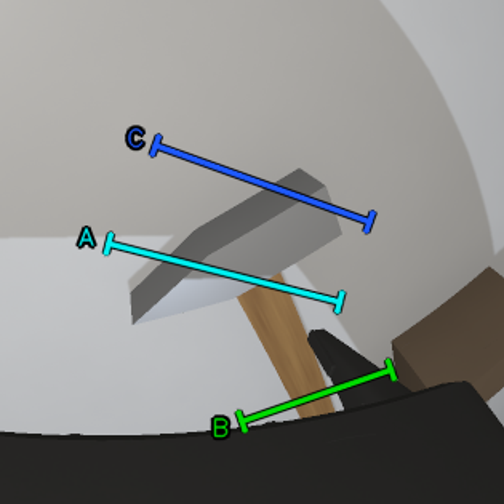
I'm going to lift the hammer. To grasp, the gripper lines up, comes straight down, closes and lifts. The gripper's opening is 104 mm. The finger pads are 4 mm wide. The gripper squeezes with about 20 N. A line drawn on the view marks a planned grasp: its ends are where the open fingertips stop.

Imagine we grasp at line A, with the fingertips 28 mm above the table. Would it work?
No.
